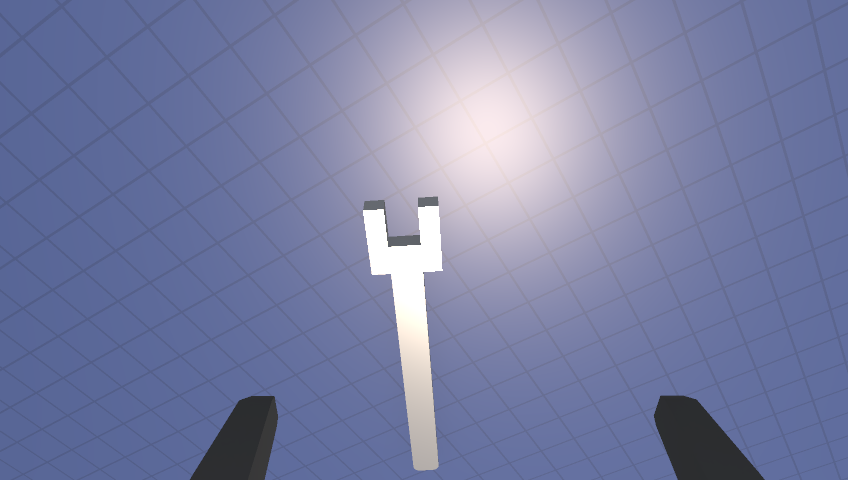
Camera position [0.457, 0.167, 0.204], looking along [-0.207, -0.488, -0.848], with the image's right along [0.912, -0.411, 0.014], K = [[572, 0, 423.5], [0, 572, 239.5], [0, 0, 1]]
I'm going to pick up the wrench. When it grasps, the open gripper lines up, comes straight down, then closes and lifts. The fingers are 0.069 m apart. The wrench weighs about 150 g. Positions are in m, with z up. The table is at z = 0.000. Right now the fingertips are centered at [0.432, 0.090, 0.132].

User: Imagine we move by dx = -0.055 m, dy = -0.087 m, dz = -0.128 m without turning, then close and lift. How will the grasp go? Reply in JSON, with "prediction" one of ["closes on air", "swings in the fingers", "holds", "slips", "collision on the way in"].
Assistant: {"prediction": "holds"}
